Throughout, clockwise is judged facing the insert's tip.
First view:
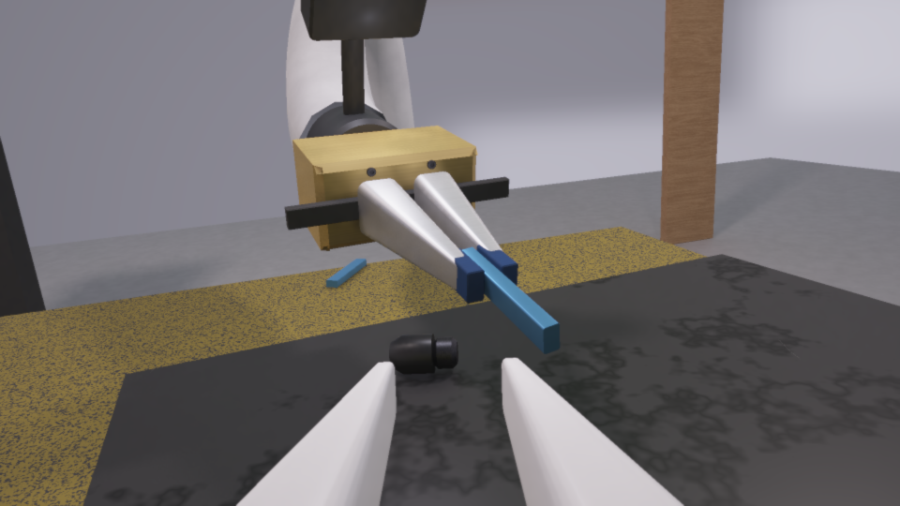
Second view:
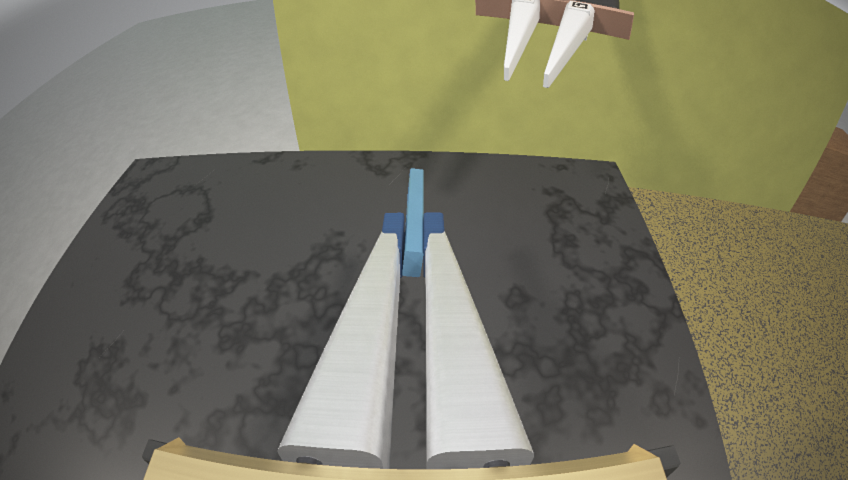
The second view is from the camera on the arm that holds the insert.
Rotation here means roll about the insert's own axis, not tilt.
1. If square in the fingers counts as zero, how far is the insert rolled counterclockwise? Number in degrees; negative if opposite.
6.6
